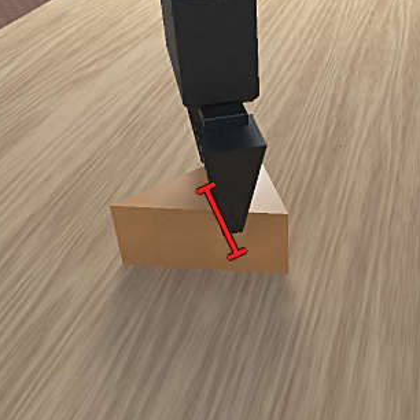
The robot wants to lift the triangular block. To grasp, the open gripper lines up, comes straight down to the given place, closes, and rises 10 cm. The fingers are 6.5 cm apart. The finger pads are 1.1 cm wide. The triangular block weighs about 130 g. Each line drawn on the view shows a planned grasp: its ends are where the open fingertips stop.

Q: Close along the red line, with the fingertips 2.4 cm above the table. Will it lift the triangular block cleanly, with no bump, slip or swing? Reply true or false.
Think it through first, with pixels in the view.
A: Open fingertips: (205, 188) and (237, 254)
Way in: clear.
The fingers overlap it by 1.9 cm from their tips.
Width at the pads: 5.1 cm
Once gripped, the pads press on it about 20° from head-on.
Weight: about 130 g
Center of mass: (220, 216), 0.2 cm horizontally from the middle of where it's gripped
The pads can hold that.
Answer: true
